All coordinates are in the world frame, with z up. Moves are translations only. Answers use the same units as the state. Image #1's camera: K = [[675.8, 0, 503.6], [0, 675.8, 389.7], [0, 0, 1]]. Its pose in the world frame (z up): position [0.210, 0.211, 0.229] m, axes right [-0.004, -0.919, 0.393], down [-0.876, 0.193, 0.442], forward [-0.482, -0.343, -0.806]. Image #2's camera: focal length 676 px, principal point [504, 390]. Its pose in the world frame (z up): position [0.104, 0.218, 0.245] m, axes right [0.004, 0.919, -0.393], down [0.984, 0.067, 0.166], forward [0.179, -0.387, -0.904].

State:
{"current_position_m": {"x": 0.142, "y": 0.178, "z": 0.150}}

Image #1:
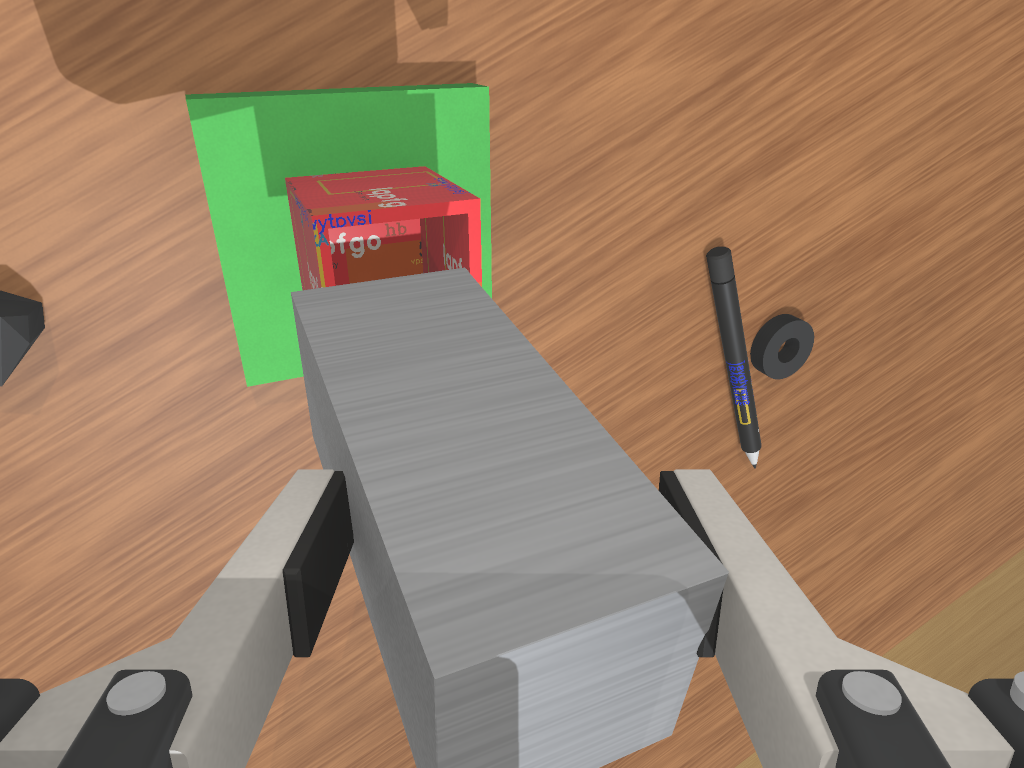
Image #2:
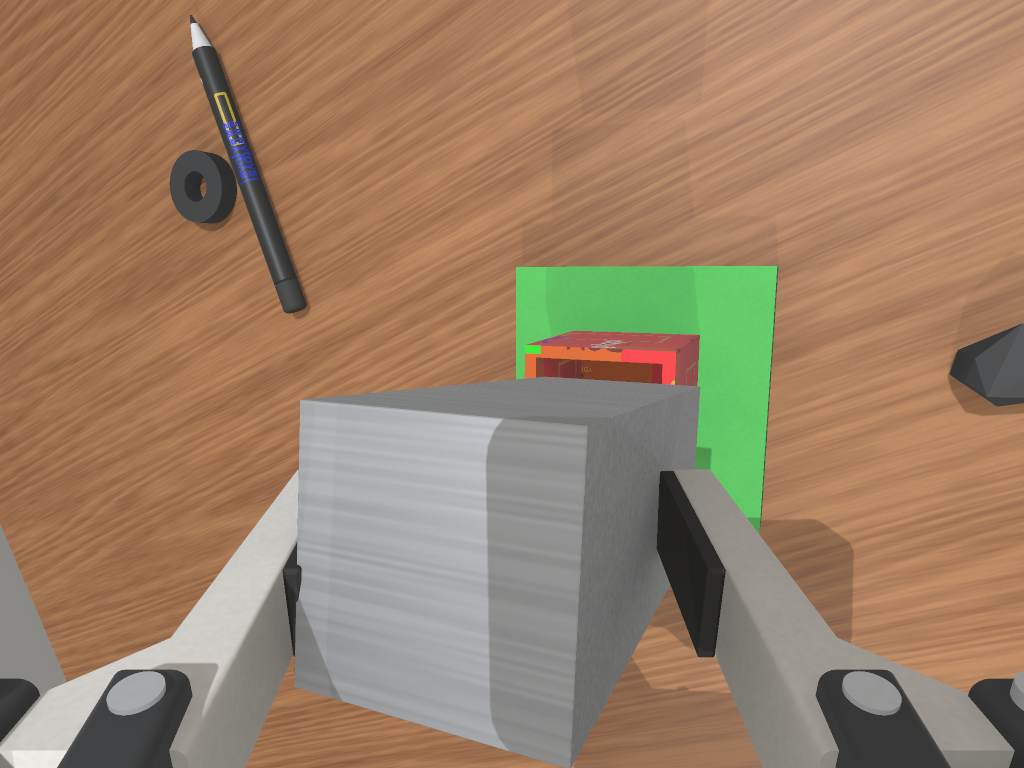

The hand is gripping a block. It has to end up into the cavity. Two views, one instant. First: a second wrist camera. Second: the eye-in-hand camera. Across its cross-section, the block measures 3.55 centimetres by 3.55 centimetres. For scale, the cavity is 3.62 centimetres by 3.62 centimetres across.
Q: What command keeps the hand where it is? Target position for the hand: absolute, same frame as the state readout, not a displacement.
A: {"x": 0.142, "y": 0.178, "z": 0.150}
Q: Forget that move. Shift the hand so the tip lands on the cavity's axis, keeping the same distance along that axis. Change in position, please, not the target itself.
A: {"x": 0.001, "y": -0.014, "z": 0.000}
